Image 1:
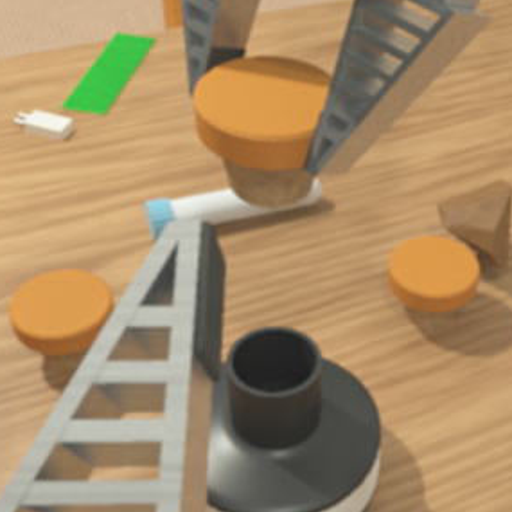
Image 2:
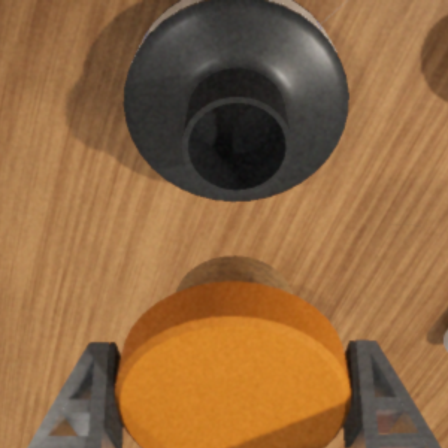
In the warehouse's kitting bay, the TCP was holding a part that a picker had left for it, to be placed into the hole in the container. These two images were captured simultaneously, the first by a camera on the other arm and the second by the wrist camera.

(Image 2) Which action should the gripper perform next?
Shift the part 0.11 cm to the right. Then guide it straight in.
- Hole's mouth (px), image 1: [274, 360]
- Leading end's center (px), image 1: [271, 181]
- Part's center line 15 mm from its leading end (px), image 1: [271, 135]
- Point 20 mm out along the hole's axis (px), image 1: [273, 317]
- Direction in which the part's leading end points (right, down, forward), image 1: [-0.10, 0.71, 0.70]
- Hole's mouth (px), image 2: [237, 147]
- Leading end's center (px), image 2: [234, 304]
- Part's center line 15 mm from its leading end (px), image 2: [233, 358]
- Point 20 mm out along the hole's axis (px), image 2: [237, 178]
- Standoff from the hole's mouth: 7.38 cm
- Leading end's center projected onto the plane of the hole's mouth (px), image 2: [233, 147]
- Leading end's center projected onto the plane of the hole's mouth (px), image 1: [276, 362]
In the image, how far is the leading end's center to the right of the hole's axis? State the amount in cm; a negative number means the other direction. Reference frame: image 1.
0.06
